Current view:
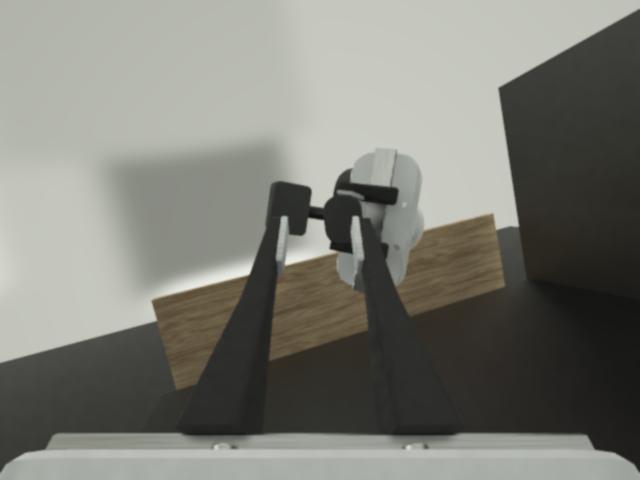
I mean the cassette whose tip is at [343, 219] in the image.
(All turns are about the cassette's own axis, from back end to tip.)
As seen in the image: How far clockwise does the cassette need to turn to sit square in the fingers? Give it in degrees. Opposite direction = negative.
15.0
